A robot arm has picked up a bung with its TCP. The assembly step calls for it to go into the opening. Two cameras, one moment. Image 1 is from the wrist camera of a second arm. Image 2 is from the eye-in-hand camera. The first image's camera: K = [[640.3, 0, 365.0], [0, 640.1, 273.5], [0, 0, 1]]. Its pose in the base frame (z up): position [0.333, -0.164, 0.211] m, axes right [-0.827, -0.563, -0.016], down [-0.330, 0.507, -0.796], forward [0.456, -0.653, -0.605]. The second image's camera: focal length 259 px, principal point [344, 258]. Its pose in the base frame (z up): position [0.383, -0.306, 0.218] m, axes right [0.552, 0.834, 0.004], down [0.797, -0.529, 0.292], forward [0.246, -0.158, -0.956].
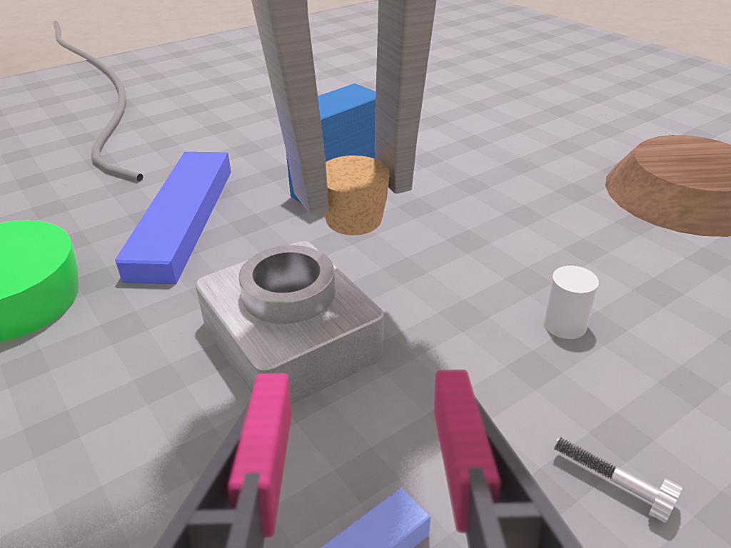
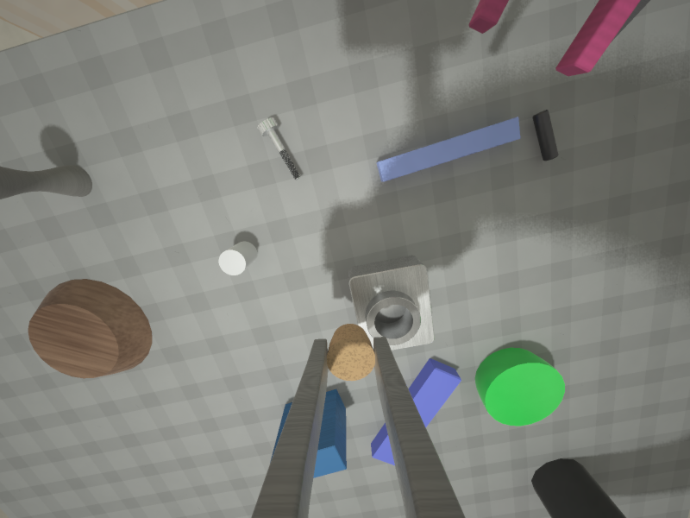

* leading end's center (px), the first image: [353, 219]
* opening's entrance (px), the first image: [286, 271]
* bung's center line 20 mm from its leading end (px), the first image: [353, 180]
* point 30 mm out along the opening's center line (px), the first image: [280, 214]
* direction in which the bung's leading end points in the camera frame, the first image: [0.00, 0.78, 0.63]
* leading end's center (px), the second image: [350, 339]
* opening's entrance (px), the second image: [393, 322]
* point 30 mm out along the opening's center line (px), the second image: [402, 345]
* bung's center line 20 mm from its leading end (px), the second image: [350, 356]
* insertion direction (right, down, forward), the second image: [0.00, -0.29, 0.96]
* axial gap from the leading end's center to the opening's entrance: 17 mm
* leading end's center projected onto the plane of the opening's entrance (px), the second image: [349, 326]
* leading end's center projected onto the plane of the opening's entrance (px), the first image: [354, 249]
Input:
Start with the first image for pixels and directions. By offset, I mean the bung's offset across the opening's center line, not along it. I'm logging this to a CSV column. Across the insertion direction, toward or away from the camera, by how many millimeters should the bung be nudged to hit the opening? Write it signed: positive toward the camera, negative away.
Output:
14
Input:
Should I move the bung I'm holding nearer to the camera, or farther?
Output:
I should move it nearer.
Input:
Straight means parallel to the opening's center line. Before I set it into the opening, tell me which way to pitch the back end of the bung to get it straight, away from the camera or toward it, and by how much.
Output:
Away from the camera by 2°
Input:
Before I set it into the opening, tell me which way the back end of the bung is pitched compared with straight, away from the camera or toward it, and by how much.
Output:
Toward the camera by 2°
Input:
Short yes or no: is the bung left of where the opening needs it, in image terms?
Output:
No
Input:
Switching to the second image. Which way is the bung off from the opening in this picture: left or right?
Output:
left
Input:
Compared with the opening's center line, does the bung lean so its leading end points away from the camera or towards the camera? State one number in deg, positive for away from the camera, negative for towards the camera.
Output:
2
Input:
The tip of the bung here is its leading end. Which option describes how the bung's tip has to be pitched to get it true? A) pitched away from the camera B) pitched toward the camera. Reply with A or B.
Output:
B
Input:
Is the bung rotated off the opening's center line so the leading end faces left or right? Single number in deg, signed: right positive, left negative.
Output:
0
